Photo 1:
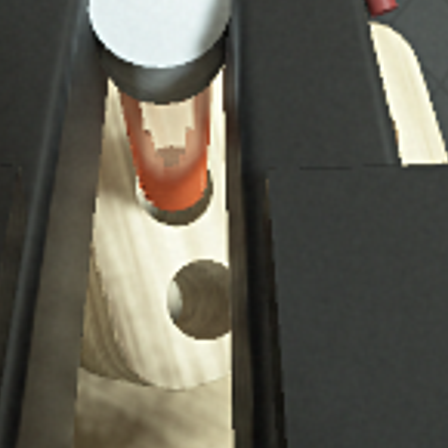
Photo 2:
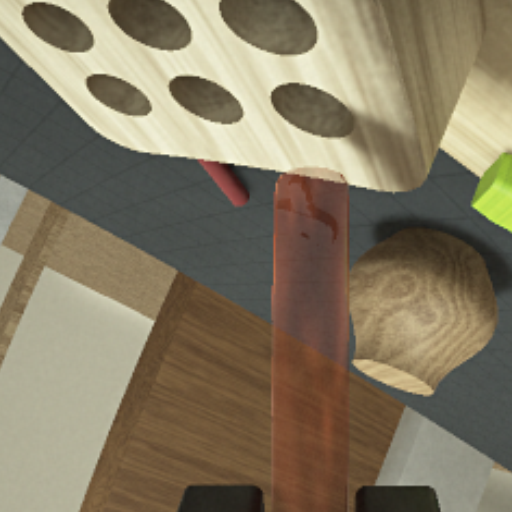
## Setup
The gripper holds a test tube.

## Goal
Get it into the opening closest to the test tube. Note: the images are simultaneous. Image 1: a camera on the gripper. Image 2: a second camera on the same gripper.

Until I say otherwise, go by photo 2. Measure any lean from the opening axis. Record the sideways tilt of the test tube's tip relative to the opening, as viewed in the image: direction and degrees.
Left, 22°
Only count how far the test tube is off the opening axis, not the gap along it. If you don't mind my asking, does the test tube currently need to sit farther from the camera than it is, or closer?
farther
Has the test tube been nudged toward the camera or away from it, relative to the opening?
Toward it
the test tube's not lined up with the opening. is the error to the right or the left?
to the right
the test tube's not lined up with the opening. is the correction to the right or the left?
to the left
